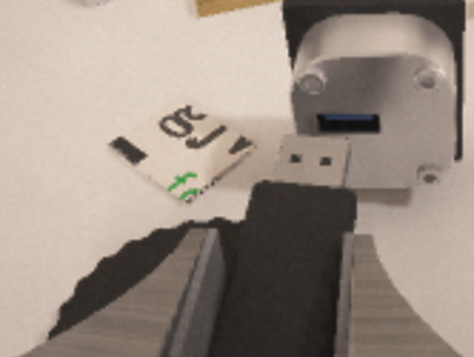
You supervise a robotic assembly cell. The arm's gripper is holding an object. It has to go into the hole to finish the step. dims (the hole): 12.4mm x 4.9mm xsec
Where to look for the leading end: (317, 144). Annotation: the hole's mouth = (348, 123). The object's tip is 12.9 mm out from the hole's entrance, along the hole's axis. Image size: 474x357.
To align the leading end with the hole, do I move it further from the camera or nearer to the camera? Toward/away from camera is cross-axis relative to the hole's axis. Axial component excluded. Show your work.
Leading end at (317, 144), hole at (348, 123)
Gap along the axis ≈ 12.9 mm
Pushed straight in, it lands at (325, 98)
Its miss has a component of 20.6 px nearer to the camera
Scale that way ≈ 3.82 px/mm
Offset = 20.6 / 3.82 = 5.4 mm
=> further

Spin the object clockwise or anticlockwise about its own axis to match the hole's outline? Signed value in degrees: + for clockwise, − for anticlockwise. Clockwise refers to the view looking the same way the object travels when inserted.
-3

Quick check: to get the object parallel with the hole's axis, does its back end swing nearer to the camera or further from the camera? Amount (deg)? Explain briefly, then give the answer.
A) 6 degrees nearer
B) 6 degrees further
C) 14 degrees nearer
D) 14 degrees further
If it were straight, the object would be seen about 44° from end-on
It's seen about 50° from end-on
Its back end leans 50 - 44 = 6° further from the camera, so its leading end points nearer to the camera
=> A

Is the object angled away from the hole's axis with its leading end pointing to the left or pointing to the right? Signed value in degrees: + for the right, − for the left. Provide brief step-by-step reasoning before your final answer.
Leading end at (317, 144)
30 mm back along its center line: (286, 289)
If it were straight, that would be at (293, 279)
The difference has a component of 6.7 px to the left
At about 6.66 px/mm, that's 6.7 / 6.66 = 1.0 mm
Its back end leans asin(1.0 / 30) = 2° that way, so its leading end points to the right
=> 2
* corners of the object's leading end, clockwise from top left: (283, 132), (349, 138), (351, 154), (286, 149)
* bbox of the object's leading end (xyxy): [283, 132, 351, 154]
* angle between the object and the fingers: 16 degrees
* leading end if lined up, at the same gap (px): (342, 169)
